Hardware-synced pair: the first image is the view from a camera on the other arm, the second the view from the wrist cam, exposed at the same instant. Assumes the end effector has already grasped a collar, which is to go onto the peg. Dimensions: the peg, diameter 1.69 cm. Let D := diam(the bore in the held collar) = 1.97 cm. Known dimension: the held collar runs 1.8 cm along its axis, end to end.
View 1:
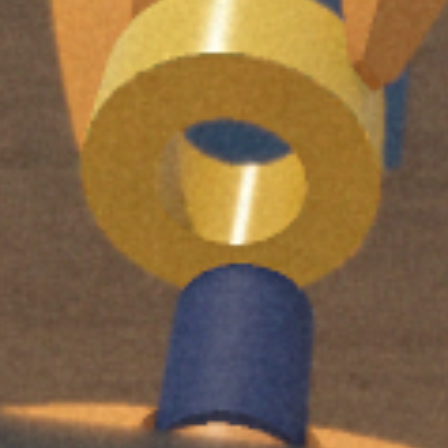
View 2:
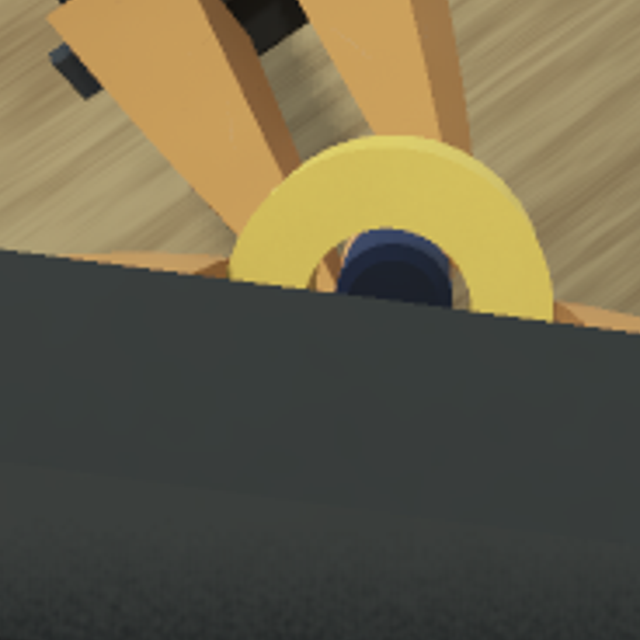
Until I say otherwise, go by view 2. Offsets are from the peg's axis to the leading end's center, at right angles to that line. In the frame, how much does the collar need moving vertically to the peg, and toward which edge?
6.3 mm, toward the bottom edge
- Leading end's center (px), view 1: [229, 183]
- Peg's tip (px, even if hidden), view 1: [245, 308]
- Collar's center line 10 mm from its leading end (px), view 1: [237, 139]
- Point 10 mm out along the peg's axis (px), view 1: [251, 257]
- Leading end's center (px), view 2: [393, 284]
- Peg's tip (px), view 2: [392, 305]
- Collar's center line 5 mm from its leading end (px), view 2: [391, 292]
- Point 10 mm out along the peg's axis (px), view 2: [391, 320]
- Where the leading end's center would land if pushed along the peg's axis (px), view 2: [396, 261]
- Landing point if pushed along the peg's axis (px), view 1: [216, 273]
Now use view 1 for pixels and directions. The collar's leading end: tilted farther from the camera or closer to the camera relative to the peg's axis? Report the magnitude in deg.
0 degrees
